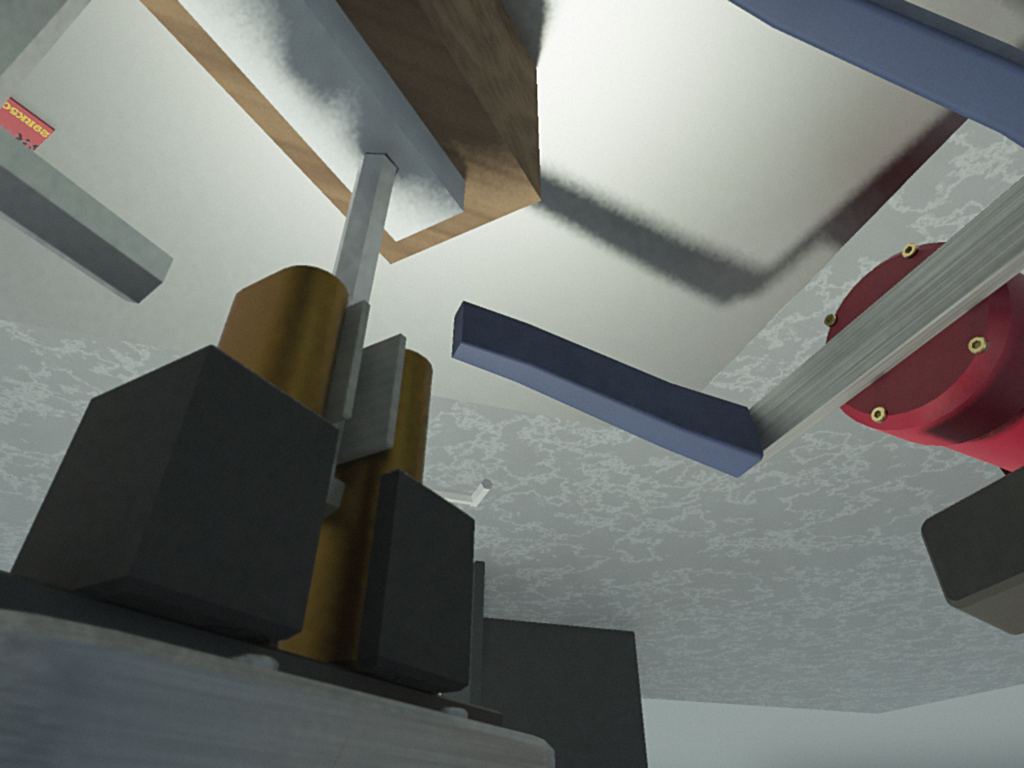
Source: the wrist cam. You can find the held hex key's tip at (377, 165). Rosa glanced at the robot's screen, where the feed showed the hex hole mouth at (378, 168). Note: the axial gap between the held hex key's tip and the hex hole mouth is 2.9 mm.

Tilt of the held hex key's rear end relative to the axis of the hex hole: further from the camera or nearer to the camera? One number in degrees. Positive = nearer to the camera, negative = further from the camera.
-7
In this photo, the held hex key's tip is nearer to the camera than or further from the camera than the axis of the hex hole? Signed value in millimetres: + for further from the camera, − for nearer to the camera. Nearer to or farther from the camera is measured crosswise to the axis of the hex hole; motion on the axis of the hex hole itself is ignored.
-2.8
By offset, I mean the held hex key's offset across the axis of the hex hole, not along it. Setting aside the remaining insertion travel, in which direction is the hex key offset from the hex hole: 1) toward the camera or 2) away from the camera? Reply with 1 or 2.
1
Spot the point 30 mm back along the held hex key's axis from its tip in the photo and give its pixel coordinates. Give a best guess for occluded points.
(352, 276)
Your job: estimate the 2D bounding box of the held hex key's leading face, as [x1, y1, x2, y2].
[362, 154, 393, 177]
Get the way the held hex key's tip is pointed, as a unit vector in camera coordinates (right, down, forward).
[0.05, -0.87, 0.50]
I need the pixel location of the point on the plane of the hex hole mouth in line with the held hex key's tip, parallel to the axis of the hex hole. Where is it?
(379, 157)
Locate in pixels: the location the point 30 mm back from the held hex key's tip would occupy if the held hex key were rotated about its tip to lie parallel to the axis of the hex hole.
(356, 265)
